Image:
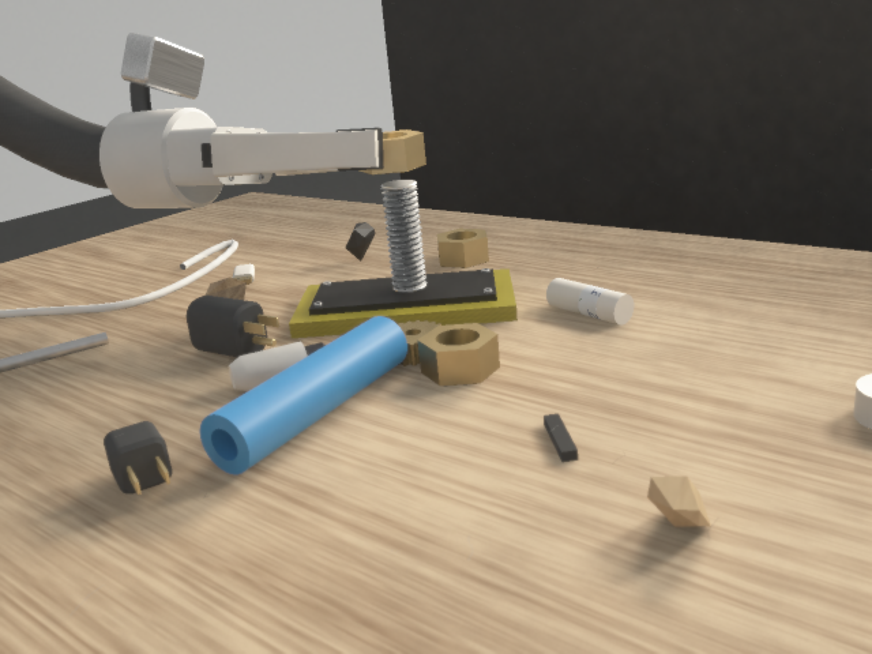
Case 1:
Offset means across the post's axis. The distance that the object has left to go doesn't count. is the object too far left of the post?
yes
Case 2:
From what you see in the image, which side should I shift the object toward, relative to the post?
The right
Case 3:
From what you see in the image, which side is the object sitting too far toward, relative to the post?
The left
